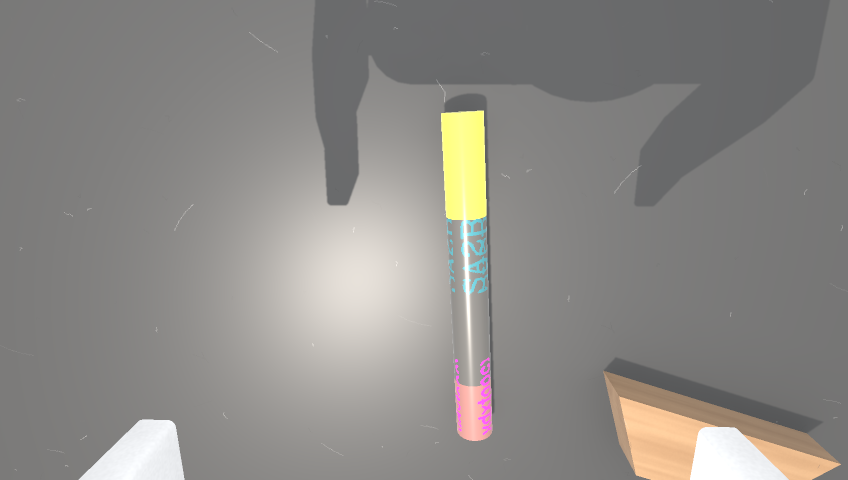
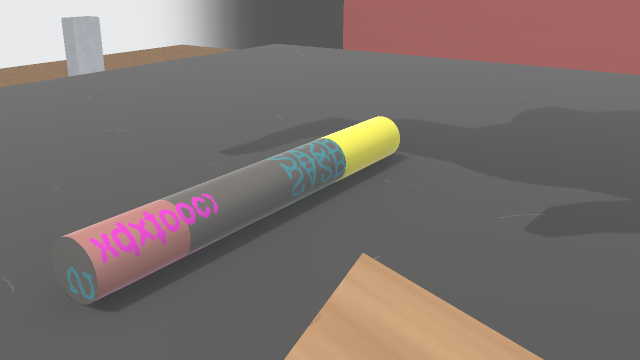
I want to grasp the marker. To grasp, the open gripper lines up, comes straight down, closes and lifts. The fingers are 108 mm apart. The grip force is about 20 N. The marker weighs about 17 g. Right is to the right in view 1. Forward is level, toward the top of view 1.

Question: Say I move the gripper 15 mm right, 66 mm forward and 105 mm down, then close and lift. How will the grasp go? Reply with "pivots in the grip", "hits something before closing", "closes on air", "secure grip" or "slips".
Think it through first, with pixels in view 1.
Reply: Open fingertips: [333, 124] and [618, 124]
Their height above the table: 8 mm
Way in: clear.
The fingers overlap it by 9 mm from their tips.
Width at the pads: 16 mm
Once gripped, the pads press on it head-on.
Weight: about 17 g
Center of mass: [469, 284], 63 mm horizontally from the middle of where it's gripped
The pads can hold that.
Answer: secure grip

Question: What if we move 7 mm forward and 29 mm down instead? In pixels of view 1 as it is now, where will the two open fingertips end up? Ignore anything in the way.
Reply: [231, 365] and [640, 369]
